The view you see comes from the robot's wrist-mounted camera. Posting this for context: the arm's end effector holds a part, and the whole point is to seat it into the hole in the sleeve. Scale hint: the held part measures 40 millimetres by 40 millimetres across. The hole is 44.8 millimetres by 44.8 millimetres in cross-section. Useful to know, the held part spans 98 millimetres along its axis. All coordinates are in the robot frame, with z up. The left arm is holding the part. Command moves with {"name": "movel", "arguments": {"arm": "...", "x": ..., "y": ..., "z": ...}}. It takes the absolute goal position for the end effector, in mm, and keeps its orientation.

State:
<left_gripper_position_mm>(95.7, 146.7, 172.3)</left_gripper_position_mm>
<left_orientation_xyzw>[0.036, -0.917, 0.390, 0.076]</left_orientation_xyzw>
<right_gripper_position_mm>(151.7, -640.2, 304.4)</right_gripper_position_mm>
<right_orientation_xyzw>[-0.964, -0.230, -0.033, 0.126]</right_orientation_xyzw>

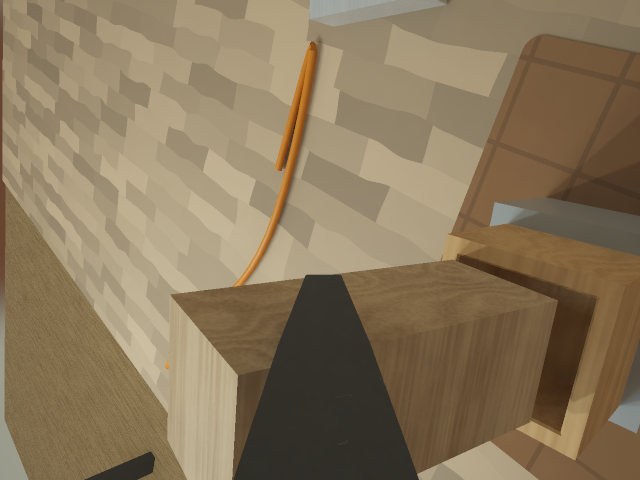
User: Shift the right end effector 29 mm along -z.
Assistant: {"name": "movel", "arguments": {"arm": "right", "x": 151.7, "y": -640.2, "z": 275.4}}
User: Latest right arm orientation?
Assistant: [-0.964, -0.230, -0.033, 0.126]
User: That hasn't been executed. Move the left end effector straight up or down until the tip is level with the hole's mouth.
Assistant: {"name": "movel", "arguments": {"arm": "left", "x": 95.7, "y": 146.7, "z": 167.9}}
